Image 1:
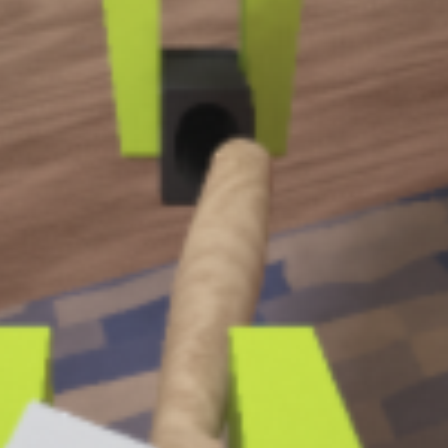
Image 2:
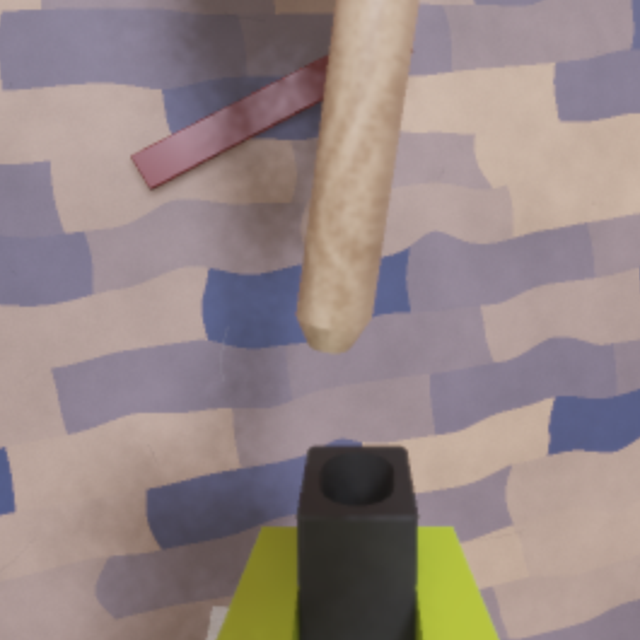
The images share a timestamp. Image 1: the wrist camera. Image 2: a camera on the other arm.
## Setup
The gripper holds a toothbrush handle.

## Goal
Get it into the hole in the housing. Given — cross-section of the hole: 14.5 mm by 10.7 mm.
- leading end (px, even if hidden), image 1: [239, 177]
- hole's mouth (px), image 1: [207, 146]
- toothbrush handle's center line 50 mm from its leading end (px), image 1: [215, 294]
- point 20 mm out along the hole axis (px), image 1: [215, 178]
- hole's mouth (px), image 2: [357, 477]
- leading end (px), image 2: [331, 344]
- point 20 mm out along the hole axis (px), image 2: [357, 342]
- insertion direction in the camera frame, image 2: [0.00, 0.99, 0.17]
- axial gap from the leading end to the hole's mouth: 19.7 mm
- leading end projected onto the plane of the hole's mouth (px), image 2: [332, 477]
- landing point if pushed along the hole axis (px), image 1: [229, 146]
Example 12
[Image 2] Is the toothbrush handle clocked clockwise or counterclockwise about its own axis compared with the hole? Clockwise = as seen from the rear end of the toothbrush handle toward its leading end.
clockwise
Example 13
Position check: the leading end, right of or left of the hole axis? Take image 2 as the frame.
left
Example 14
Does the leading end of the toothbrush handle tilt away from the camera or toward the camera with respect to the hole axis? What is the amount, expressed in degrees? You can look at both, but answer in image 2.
away, 1 degree
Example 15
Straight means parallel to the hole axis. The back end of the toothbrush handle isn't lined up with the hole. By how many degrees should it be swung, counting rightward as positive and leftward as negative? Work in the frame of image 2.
-8°
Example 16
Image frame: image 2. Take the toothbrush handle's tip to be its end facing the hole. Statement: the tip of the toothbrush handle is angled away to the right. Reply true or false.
false
